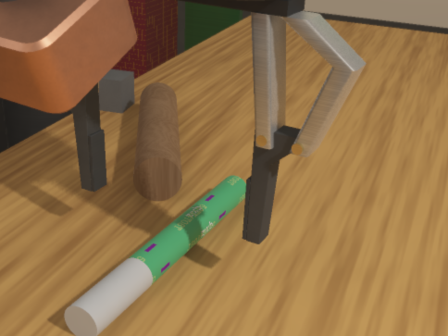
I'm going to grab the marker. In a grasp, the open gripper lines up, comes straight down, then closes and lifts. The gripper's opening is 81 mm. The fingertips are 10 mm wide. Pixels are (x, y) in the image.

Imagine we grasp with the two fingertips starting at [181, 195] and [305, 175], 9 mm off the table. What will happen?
A finger catches its edge, and pushes it aside.
